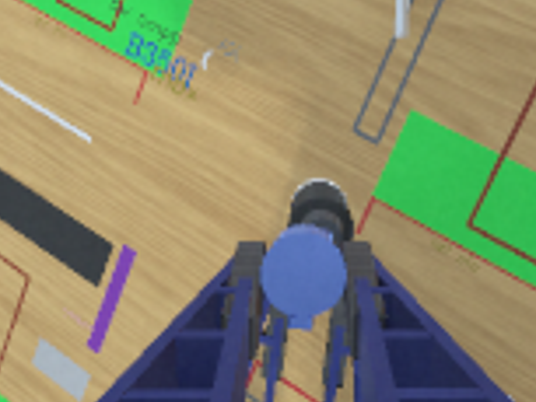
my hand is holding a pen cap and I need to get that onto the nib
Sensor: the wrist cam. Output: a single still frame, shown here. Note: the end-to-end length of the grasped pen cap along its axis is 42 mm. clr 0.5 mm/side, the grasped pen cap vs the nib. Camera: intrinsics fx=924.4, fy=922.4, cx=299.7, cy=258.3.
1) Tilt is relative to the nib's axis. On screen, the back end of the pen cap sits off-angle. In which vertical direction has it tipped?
Up
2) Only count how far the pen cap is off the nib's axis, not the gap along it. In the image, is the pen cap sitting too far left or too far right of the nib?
Left
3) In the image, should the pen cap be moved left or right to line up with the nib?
Right
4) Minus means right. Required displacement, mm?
-4 mm
